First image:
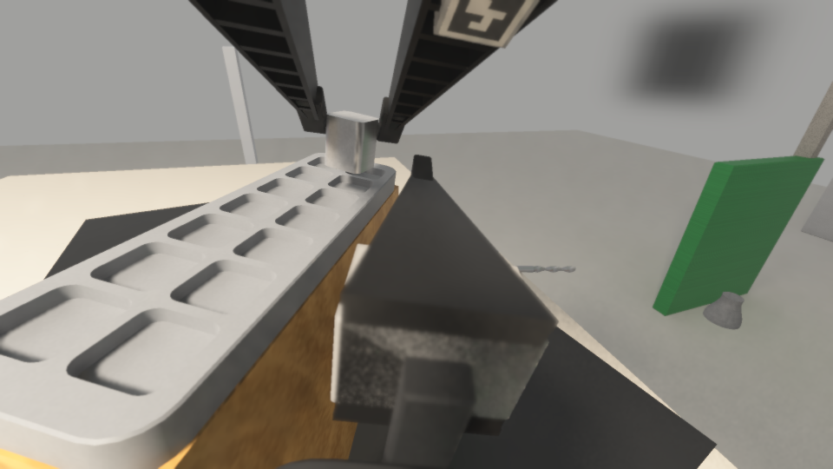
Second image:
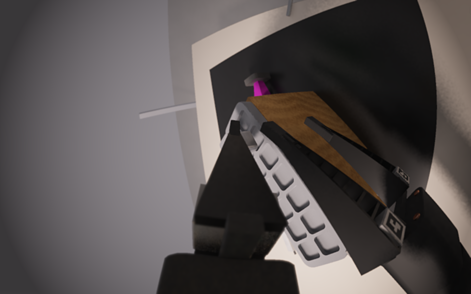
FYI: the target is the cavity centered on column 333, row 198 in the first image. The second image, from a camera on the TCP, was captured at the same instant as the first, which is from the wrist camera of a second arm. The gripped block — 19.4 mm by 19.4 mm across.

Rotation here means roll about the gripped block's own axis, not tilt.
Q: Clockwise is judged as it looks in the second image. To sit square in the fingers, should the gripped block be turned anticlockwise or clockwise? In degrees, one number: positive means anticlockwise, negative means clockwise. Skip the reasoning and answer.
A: 27
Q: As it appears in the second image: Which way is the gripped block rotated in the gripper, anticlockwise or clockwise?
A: Clockwise
